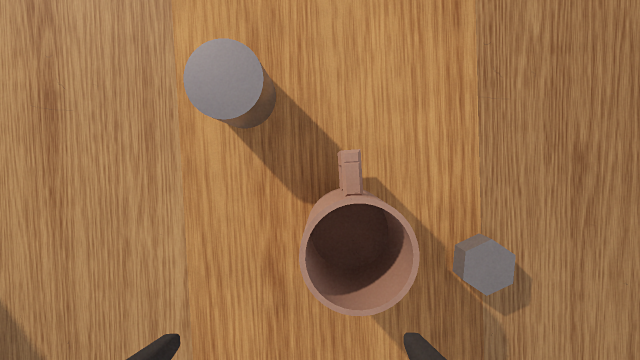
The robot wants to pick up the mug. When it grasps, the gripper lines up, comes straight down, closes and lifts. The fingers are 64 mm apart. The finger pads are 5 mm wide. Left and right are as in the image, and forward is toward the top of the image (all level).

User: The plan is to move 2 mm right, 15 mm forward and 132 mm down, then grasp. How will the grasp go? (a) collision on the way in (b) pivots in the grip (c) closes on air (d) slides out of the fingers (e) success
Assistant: e

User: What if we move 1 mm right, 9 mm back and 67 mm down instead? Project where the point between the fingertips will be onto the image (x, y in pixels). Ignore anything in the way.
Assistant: (307, 291)

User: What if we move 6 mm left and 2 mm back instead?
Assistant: (271, 348)
